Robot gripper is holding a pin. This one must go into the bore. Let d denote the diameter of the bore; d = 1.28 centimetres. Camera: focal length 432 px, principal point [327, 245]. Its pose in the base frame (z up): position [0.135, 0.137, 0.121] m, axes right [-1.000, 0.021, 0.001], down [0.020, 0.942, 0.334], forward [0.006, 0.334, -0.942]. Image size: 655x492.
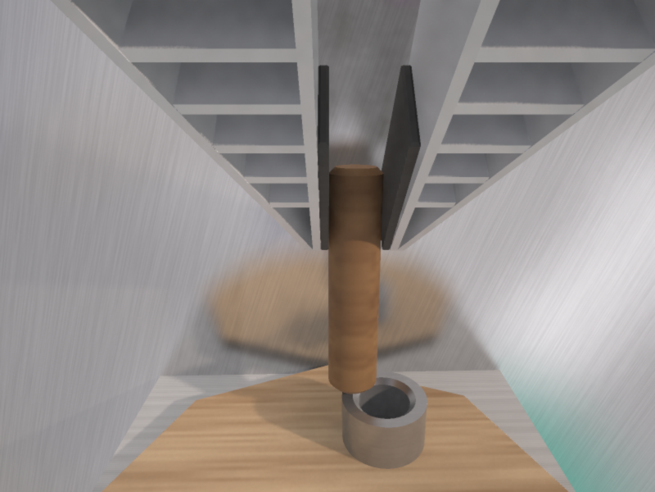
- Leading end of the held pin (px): [352, 382]
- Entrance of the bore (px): [384, 396]
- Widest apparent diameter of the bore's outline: 52 px
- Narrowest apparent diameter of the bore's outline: 34 px
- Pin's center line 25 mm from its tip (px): [353, 291]
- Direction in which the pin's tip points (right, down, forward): [0.00, 0.96, 0.27]
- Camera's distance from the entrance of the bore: 11.4 cm
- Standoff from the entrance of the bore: 1.2 mm
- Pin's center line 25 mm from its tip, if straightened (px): [352, 294]
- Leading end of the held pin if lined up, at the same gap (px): [384, 392]
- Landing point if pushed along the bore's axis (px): [352, 386]
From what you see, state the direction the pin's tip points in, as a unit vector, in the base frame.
[0.02, 1.00, 0.06]
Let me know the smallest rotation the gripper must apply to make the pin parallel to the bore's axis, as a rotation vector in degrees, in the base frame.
[-4, 0, 1]
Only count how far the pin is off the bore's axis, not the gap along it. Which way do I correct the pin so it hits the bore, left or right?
right
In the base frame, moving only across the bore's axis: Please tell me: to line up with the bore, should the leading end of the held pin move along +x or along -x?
-x
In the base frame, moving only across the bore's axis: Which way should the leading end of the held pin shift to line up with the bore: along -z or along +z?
+z
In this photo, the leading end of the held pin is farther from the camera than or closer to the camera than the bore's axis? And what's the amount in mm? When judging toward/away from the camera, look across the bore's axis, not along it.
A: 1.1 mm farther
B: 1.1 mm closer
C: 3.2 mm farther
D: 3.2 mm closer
C
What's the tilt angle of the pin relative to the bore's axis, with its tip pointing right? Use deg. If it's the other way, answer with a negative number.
-1
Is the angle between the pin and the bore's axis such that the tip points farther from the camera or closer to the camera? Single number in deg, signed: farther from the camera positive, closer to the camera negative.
-4
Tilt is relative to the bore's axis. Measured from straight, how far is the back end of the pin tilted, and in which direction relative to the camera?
4°, away from the camera
